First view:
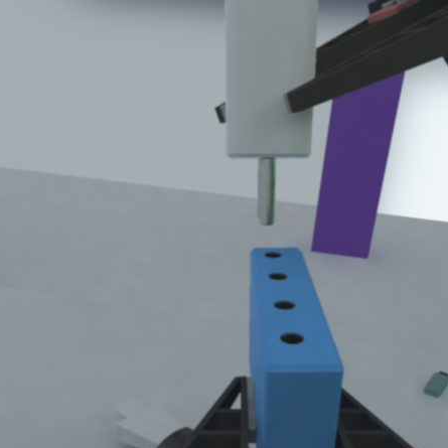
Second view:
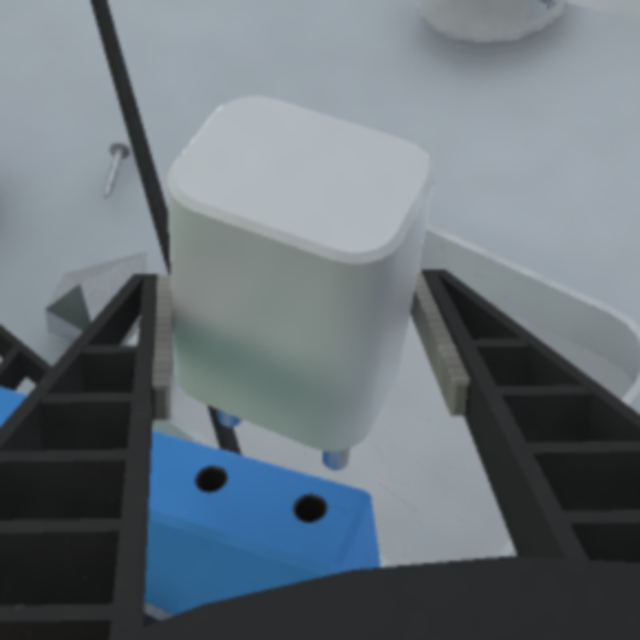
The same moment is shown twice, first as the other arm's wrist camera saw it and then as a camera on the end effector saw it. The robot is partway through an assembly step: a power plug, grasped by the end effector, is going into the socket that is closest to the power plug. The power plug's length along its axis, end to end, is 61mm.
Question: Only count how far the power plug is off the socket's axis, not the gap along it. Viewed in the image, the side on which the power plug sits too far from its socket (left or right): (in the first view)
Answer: Left
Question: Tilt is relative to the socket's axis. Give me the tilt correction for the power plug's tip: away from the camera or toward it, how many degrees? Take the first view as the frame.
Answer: Away from the camera, 11°
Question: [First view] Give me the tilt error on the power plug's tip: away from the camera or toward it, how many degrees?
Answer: Toward the camera, 11°
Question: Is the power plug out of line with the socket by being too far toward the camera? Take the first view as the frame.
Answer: No
